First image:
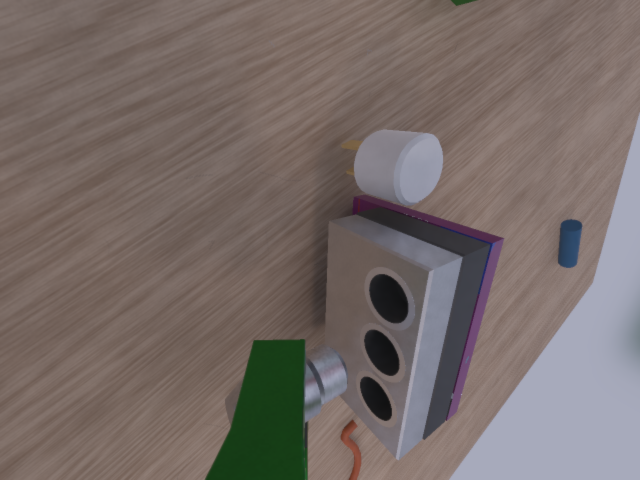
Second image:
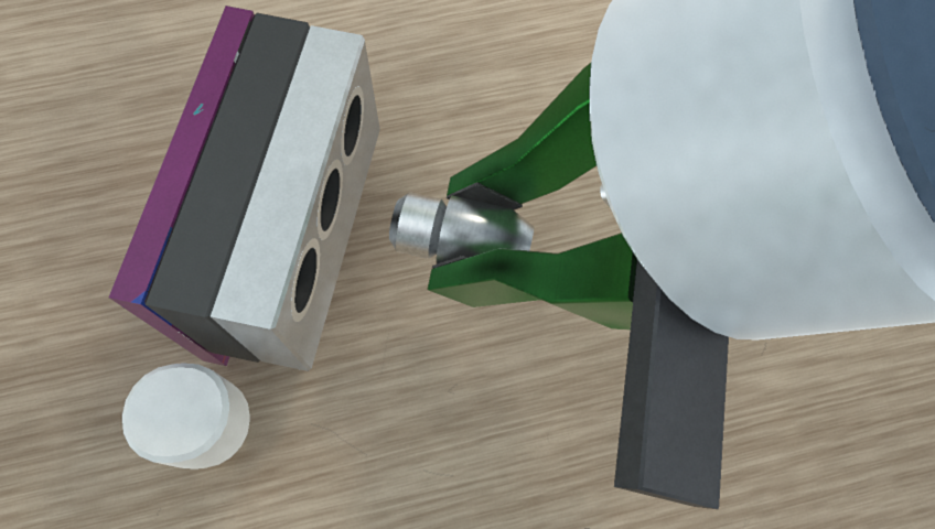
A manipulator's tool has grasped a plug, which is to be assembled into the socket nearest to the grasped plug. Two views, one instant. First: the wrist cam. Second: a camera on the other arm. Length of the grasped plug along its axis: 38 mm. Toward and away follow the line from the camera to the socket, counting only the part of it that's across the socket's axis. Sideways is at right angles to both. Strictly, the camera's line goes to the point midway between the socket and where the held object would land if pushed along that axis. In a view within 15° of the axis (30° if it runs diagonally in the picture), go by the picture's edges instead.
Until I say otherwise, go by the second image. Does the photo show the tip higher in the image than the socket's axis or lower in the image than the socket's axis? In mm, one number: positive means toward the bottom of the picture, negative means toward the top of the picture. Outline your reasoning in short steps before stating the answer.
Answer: Tip at [394, 220], socket at [330, 199]
Gap along the axis ≈ 17.7 mm
Pushed straight in, it lands at [332, 207]
Its miss has a component of 7.1 px toward the bottom of the picture
Scale that way ≈ 3.66 px/mm
Offset = 7.1 / 3.66 = 1.9 mm
Final answer: 1.9
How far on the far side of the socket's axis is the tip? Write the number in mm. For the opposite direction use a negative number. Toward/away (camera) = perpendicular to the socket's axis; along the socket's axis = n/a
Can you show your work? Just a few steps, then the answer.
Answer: The second image: tip at [394, 220], socket at [330, 199]
The first image: tip at [336, 365], socket at [380, 352]
Let g be the gap along the axis, d the offset away from the second image's camera, and s the offset downward in the second image
s ≈ 2.0 mm
In the second image it looks 18.1 mm out along the axis: 0.97 g + 0.25 d = 18.1
In the first image it looks -3.6 mm across the axis (down is positive): -0.54 d - 0.84 s = -3.6
Solving: g = 17.7 mm, d = 3.6 mm
Final answer: 3.6
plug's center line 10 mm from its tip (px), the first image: [313, 377]
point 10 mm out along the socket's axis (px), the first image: [361, 364]
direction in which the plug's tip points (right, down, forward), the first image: [0.82, -0.20, 0.53]
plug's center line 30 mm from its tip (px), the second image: [501, 243]
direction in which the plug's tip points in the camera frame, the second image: [-0.97, -0.22, 0.05]
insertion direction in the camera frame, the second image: [-0.98, -0.20, 0.04]
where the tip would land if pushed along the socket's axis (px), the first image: [373, 344]
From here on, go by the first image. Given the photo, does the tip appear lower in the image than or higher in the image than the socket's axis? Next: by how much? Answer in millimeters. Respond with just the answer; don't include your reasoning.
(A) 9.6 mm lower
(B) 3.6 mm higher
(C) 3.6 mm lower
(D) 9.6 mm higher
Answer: B
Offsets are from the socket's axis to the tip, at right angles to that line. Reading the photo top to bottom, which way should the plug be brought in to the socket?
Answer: Toward the bottom
